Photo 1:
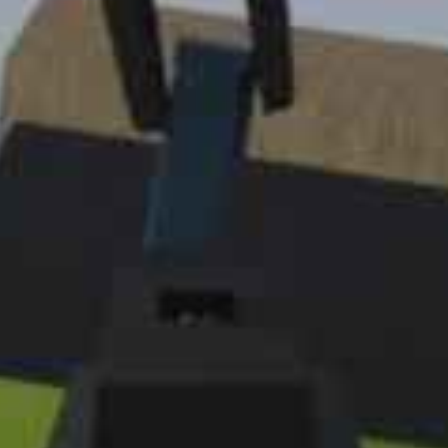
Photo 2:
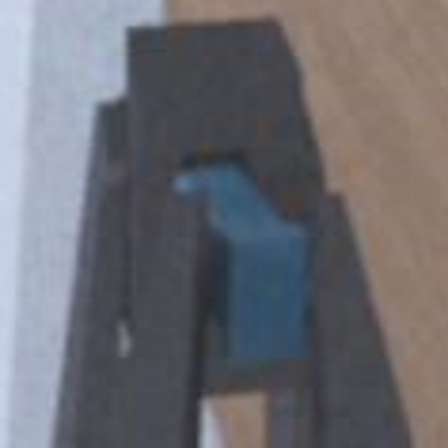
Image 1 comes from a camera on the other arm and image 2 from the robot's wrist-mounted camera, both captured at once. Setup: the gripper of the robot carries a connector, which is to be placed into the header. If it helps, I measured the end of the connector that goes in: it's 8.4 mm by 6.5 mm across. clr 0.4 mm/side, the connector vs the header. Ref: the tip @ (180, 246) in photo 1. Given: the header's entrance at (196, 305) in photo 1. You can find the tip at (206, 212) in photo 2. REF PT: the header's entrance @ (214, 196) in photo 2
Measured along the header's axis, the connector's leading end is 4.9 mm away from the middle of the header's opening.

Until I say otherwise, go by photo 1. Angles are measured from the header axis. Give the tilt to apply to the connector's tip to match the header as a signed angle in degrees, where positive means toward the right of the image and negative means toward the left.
+10°
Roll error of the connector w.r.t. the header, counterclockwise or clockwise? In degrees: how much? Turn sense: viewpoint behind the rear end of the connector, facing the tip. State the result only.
2 degrees clockwise
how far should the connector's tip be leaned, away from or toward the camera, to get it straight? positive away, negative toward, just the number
+4°
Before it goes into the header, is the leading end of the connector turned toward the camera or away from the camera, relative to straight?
toward
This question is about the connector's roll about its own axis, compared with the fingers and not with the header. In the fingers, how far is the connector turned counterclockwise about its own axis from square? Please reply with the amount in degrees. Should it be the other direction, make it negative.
-1
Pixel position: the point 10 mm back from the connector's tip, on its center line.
(199, 134)
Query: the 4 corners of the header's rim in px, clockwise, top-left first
(159, 290), (233, 290), (235, 321), (156, 321)
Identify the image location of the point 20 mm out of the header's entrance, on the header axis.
(196, 79)
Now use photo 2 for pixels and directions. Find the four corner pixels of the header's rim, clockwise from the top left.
(180, 154), (249, 148), (249, 239), (179, 245)
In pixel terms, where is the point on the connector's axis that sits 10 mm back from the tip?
(237, 256)
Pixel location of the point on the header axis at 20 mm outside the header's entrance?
(243, 307)
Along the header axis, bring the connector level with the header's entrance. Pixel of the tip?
(200, 188)
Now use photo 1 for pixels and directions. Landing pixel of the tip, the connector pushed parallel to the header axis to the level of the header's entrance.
(180, 302)
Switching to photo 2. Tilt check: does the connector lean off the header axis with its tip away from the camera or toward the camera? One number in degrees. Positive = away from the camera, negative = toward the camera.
+2
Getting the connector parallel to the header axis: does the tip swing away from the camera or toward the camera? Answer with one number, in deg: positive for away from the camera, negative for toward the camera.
-2
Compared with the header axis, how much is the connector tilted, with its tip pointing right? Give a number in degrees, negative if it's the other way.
-11
